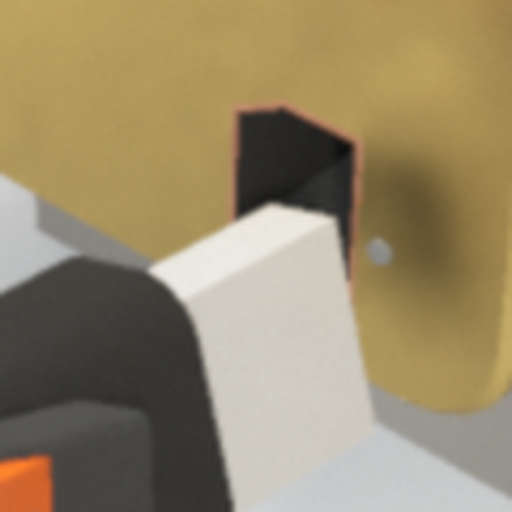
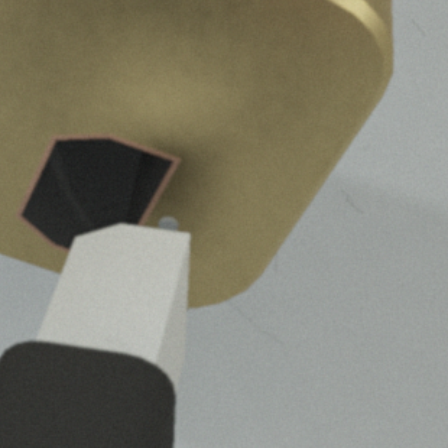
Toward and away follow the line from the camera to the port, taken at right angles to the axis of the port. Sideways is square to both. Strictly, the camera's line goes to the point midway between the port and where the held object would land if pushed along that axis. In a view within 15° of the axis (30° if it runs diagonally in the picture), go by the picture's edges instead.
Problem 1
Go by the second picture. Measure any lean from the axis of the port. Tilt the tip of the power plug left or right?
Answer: Left

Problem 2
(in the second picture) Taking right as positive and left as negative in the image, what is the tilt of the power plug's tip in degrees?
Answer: 4°

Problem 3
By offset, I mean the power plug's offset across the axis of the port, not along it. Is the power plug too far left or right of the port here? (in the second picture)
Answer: right

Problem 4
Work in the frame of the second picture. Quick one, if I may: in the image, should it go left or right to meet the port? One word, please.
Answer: left

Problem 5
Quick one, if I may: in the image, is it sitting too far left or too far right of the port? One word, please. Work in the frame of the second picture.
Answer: right

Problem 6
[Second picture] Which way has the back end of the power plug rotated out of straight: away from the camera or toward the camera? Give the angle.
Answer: Toward the camera, 4°

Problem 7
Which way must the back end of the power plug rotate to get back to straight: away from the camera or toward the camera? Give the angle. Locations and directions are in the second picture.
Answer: Away from the camera, 4°

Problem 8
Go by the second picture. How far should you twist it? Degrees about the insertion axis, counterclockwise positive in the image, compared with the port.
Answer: -20

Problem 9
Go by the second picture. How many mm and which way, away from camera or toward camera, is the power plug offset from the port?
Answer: 4.0 mm away from the camera.

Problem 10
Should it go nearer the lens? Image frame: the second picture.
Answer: Yes

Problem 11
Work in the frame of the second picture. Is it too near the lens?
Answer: No
